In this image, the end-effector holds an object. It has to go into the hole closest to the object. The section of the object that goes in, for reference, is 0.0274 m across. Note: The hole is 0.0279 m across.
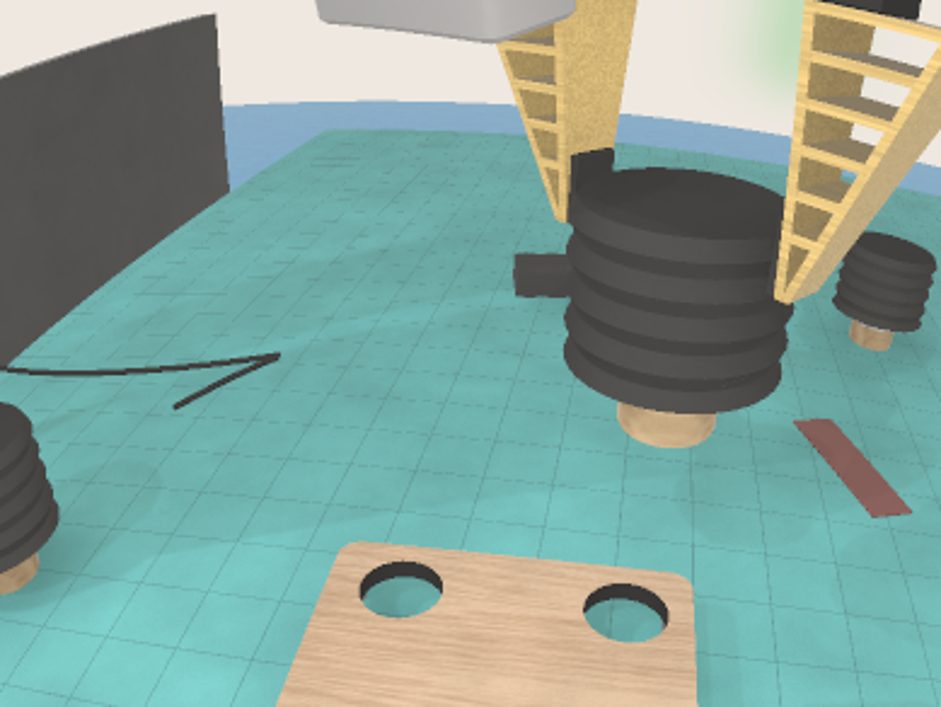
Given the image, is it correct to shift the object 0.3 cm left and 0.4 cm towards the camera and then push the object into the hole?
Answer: No. Tilt the object's tail end 3° away from the camera, pivoting on its tip. Then make that move, and guide it straight in.
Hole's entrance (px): [626, 611]
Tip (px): [665, 421]
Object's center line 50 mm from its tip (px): [683, 254]
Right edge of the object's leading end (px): [712, 427]
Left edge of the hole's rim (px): [583, 605]
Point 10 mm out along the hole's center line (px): [630, 588]
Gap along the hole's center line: 6.9 cm
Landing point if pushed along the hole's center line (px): [636, 604]
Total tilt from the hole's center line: 3°
